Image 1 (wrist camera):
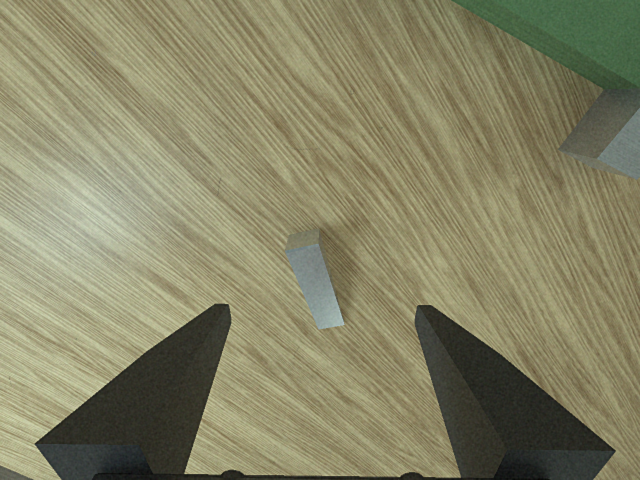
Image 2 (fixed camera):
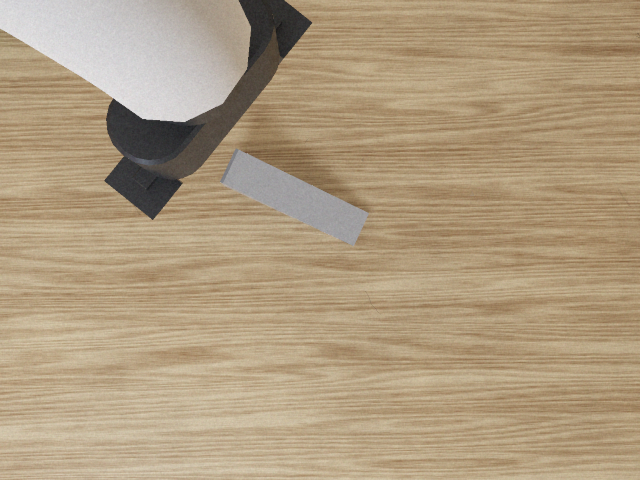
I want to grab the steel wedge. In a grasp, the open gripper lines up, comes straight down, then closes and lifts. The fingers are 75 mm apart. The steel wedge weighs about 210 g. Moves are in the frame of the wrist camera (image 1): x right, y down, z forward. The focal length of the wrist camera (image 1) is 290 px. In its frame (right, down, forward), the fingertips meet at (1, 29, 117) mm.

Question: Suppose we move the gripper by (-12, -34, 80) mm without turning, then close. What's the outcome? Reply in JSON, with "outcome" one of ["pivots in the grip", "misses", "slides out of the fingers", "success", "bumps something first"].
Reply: {"outcome": "success"}
